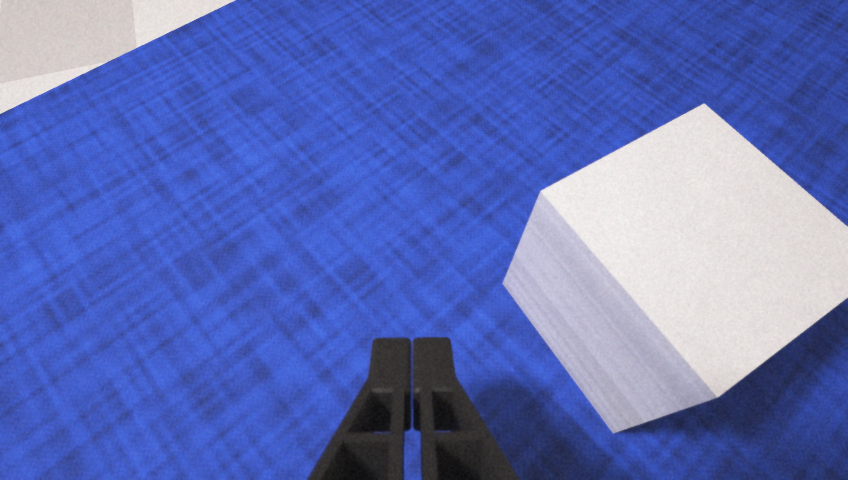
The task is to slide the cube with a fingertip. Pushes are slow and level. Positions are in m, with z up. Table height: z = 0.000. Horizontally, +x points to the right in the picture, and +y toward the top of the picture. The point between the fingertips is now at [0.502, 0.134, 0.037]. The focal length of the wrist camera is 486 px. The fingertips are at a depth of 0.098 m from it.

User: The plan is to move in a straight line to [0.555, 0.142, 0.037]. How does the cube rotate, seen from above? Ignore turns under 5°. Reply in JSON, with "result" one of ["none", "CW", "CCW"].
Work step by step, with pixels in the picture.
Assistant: The push goes from [411, 356] to [664, 318].
In the picture, it goes mostly right.
The center of mass is at [656, 275]. Projected to the push's height, it's at [680, 254].
The push's line passes below the center of mass.
Pushing right, below the center of mass, turns it counterclockwise.
Answer: {"result": "CCW"}

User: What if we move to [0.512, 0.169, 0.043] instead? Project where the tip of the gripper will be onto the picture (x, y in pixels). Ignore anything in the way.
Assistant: [457, 193]

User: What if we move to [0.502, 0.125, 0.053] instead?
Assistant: [411, 381]
